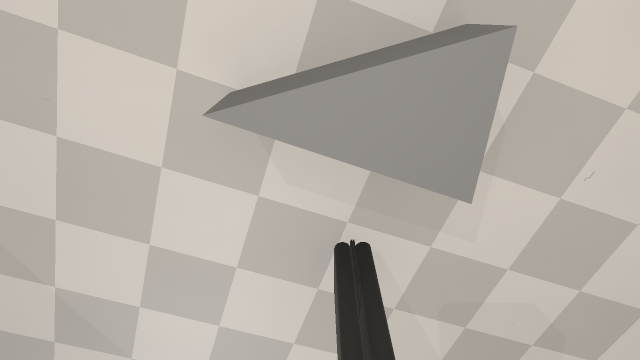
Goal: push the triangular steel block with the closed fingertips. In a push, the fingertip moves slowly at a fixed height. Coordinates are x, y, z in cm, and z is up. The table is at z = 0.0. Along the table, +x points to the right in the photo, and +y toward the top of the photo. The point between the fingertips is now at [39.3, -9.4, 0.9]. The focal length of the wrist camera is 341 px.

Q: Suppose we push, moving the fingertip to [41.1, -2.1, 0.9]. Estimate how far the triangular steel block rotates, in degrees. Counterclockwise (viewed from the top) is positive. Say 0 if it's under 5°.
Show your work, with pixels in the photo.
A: The push goes from [351, 266] to [429, 52].
In the photo, it goes mostly up.
The center of mass is at [385, 108]. Projected to the push's height, it's at [382, 103].
The push's line passes right of the center of mass.
Pushing up, right of the center of mass, turns it counterclockwise.
Answer: 58

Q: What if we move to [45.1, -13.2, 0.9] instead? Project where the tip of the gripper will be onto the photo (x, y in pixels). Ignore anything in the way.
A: [489, 340]

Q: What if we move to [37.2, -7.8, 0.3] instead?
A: [291, 220]
